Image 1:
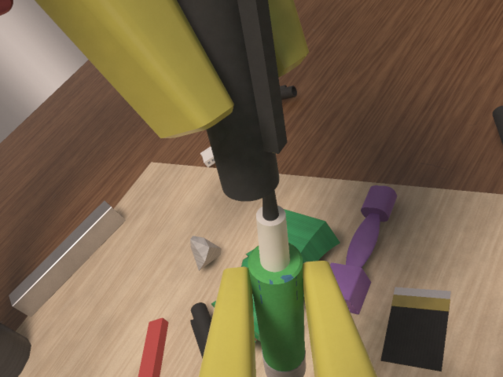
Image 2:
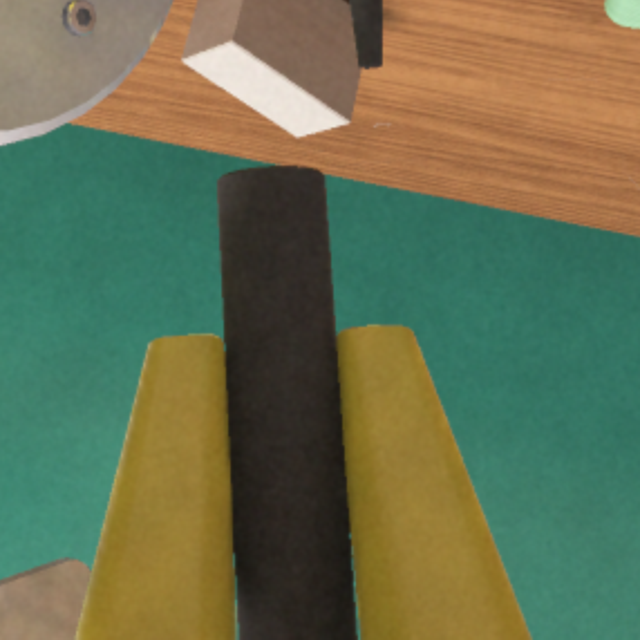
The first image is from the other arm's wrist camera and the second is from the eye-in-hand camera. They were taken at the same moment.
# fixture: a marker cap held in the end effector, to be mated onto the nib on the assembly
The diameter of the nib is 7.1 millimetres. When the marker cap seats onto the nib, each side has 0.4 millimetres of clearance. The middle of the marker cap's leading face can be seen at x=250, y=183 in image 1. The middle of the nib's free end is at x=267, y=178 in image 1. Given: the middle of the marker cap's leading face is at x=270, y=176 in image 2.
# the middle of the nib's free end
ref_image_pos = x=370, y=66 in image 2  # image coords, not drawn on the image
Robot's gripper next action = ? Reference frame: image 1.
Tilt the marker cap's tail end 3.8° right and 3.6° to the near side, pivoting on its leading end. Shift the marker cap 3.1 mm right and 10.1 mm to the far side. Then slide it straight on.
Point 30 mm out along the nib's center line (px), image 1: x=253, y=34
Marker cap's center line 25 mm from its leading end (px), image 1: x=220, y=41
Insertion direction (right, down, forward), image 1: [0.10, 0.72, 0.68]
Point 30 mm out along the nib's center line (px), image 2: x=397, y=416
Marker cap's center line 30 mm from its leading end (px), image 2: x=291, y=522
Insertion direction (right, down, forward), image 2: [-0.05, -0.98, 0.17]
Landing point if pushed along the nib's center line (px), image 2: x=264, y=82
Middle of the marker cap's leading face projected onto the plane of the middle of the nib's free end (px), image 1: x=255, y=217
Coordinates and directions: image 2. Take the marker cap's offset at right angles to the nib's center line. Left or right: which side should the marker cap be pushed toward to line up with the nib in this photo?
right
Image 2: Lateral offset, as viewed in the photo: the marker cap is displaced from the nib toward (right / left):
Left
